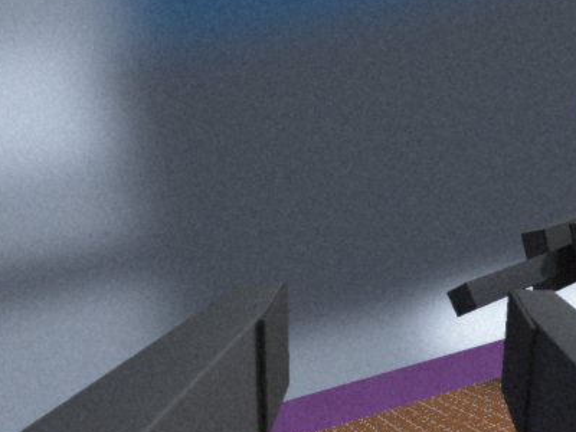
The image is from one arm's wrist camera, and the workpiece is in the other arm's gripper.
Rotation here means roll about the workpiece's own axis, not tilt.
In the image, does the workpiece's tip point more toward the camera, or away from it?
Toward
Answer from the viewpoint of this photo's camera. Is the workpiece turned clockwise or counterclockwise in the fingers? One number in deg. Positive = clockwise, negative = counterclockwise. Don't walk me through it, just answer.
-15
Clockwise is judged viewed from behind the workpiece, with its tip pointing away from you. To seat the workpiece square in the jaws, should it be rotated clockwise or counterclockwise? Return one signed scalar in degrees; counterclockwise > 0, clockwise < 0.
15
